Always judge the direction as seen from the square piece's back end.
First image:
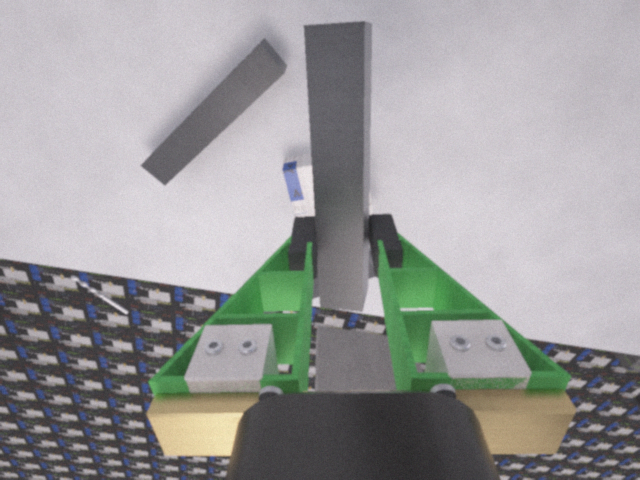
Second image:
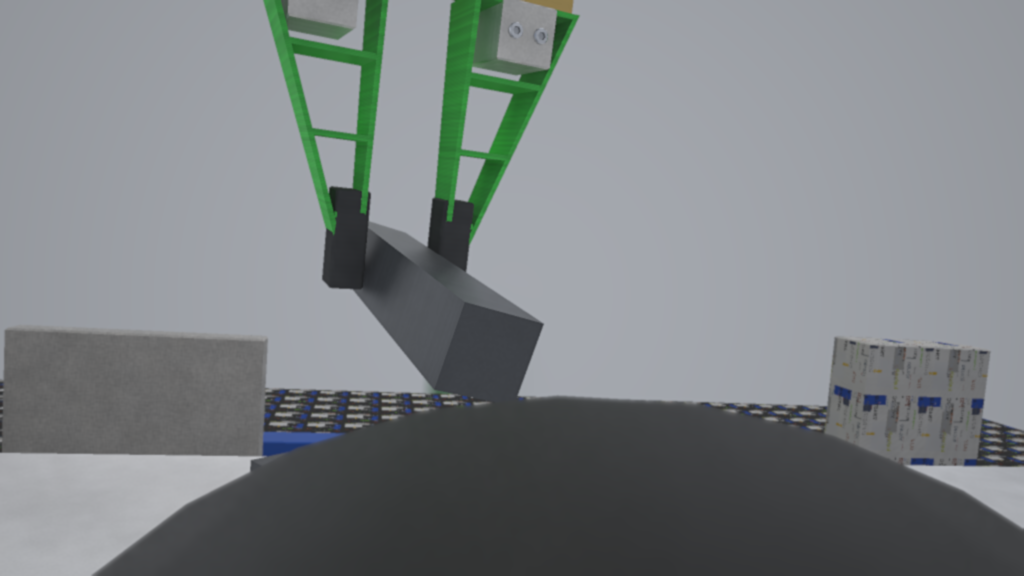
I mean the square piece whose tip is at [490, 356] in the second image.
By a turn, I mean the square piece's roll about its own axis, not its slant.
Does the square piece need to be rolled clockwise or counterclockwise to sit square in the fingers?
Clockwise
